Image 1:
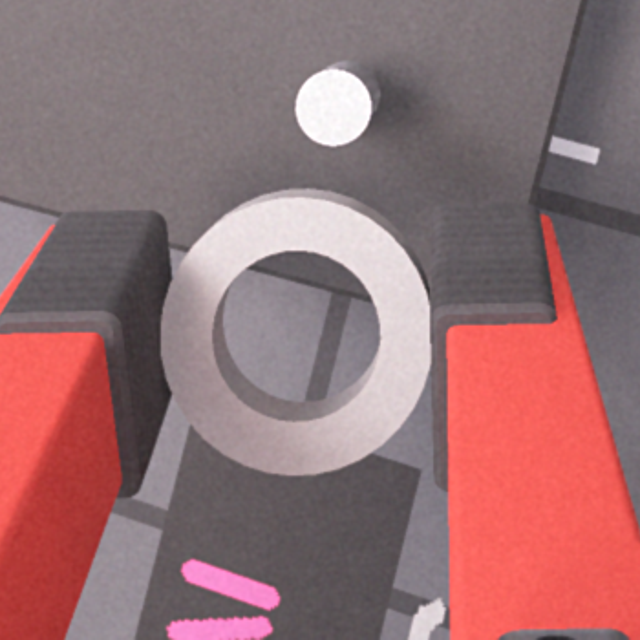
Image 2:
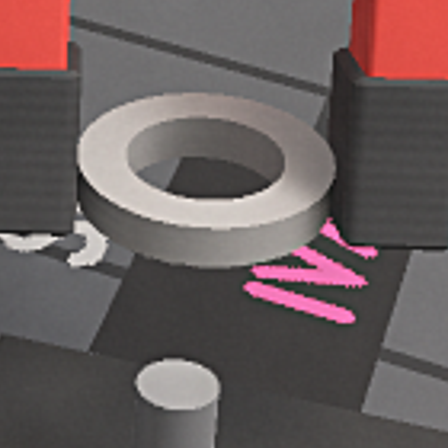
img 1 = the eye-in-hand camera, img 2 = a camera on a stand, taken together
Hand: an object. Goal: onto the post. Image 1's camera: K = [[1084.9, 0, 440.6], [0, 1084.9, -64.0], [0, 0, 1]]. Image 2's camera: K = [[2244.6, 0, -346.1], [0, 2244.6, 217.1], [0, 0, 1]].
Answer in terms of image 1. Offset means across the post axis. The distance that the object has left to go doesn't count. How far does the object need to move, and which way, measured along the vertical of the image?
17.6 mm toward the top

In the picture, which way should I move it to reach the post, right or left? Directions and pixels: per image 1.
right

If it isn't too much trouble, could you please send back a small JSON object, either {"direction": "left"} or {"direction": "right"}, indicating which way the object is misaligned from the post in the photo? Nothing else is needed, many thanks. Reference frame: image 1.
{"direction": "left"}
